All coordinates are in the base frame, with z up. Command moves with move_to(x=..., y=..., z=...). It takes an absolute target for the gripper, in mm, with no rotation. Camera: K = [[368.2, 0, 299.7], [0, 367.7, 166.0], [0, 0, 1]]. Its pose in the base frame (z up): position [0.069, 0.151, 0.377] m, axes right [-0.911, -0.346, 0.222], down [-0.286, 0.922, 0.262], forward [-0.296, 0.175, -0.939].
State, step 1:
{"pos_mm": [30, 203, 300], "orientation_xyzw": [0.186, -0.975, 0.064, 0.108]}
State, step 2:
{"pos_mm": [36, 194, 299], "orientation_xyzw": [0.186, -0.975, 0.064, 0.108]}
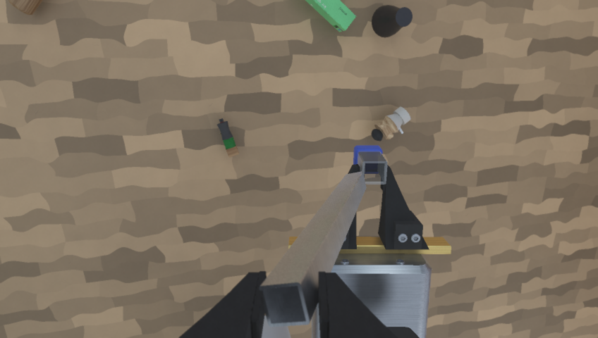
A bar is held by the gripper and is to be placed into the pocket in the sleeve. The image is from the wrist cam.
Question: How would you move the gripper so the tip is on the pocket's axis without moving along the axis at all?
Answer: move_to(x=23, y=190, z=302)

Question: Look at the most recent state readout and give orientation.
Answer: [0.186, -0.975, 0.064, 0.108]

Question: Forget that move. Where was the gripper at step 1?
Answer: [30, 203, 300]
